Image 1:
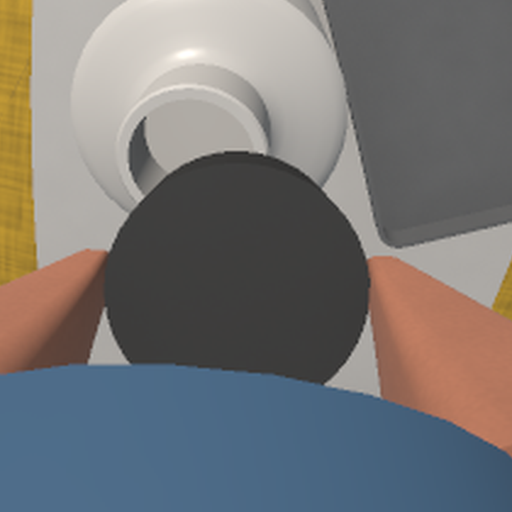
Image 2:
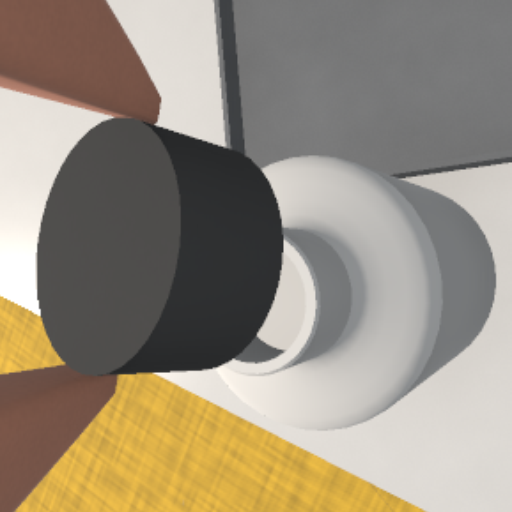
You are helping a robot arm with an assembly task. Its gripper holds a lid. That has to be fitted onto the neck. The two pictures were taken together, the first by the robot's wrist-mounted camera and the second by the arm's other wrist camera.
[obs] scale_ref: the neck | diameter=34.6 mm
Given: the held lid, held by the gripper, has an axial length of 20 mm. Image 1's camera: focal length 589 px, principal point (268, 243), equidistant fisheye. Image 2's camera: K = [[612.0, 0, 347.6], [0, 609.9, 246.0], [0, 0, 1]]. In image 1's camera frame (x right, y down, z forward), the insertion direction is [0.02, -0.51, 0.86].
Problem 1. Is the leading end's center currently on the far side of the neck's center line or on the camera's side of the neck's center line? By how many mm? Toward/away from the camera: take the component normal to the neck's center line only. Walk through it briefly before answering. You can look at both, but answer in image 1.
Image 1: leading end at (237, 261), neck at (190, 161)
Image 2: leading end at (203, 257), neck at (250, 301)
Let g be the gap along the axis, d the offset away from image 1's camera, and s the offset to the right in image 1
s ≈ 13.1 mm
In image 1 it looks 14.2 mm out along the axis: 0.41 g + 0.91 d - 0.11 s = 14.2
In image 2 it looks 7.0 mm out along the axis: 0.52 g - 0.72 d - 0.46 s = 7.0
Solving: g = 30.1 mm, d = 3.6 mm
=> Far side, 3.6 mm
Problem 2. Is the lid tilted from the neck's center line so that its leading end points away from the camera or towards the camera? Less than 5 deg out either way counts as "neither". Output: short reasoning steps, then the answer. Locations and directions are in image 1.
If it were straight, the lid would be seen about 33° from end-on
It's seen about 16° from end-on
Its tail end leans 33 - 16 = 17° towards the camera, so its leading end points away from the camera
=> Away
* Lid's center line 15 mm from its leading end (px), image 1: (237, 288)
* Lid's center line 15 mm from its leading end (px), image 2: (128, 247)
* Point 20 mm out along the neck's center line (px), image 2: (197, 309)
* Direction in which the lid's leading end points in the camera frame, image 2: [0.61, 0.12, 0.78]
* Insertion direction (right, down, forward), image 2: [0.38, 0.00, 0.93]
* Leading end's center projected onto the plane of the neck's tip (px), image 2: (284, 255)
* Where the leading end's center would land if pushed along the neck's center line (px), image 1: (245, 188)
